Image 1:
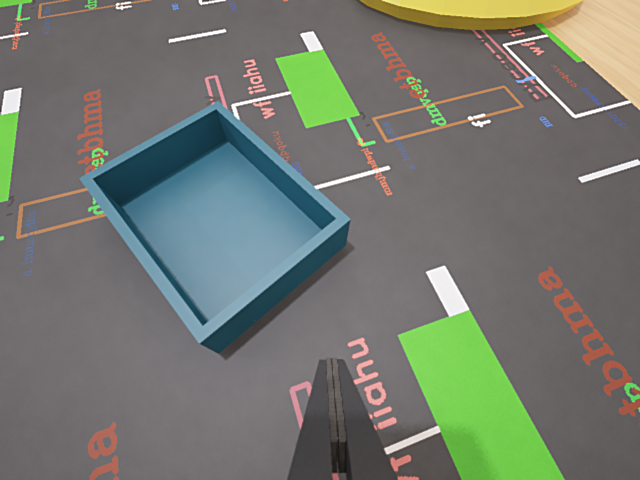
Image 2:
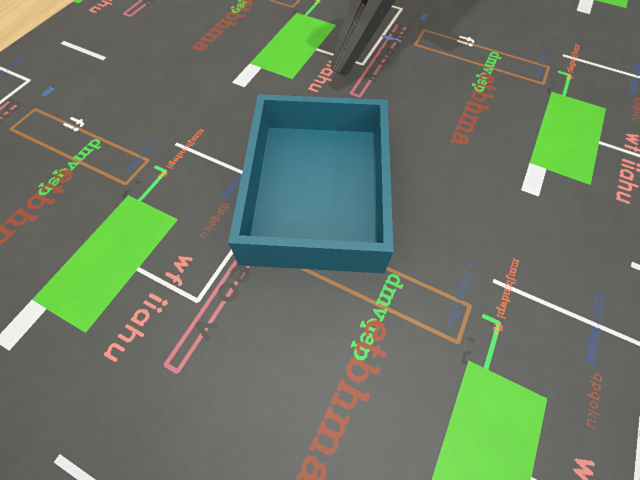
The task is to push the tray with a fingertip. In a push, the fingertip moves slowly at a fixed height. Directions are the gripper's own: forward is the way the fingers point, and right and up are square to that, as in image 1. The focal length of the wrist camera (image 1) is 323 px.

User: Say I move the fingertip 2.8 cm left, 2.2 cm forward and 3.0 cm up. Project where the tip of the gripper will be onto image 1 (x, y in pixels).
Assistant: [258, 268]

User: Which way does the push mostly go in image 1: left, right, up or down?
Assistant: up

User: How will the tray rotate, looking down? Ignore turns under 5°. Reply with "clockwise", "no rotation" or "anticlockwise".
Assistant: no rotation
